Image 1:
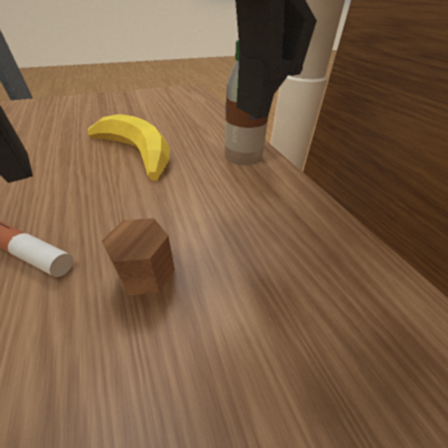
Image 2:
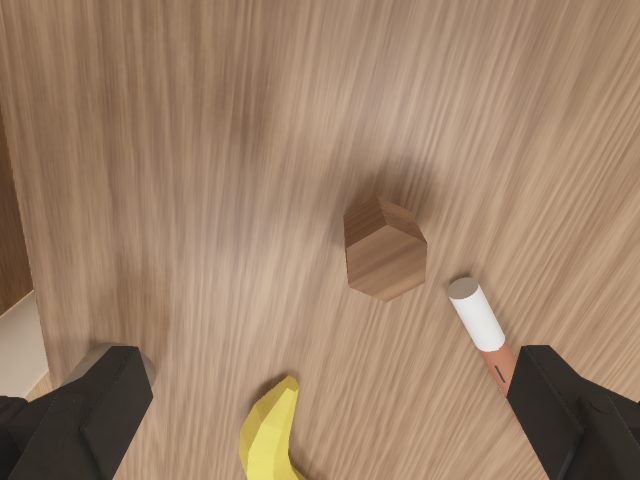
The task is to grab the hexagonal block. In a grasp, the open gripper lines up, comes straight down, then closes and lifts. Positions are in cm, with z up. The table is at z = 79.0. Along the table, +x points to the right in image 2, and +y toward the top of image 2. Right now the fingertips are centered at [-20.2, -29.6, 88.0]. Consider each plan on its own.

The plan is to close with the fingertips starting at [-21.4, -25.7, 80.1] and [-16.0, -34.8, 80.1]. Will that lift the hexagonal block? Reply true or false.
true

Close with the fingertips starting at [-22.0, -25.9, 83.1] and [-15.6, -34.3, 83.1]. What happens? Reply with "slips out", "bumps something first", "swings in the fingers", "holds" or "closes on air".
closes on air

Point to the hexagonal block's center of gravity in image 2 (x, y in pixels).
[381, 246]

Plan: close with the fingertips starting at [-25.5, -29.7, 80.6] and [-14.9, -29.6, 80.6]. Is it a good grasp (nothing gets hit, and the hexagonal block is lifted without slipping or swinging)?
Yes

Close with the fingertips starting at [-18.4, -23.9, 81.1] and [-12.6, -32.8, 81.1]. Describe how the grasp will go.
It slips out as the fingers close.

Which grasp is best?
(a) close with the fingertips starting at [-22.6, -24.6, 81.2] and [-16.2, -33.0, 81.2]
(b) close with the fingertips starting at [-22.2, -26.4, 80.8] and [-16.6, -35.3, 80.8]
(a)

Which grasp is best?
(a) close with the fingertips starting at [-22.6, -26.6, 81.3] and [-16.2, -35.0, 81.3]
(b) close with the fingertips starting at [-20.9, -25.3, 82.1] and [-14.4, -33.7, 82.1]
(b)

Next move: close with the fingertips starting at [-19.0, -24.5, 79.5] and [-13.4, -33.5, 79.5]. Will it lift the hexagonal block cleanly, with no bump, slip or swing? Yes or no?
No
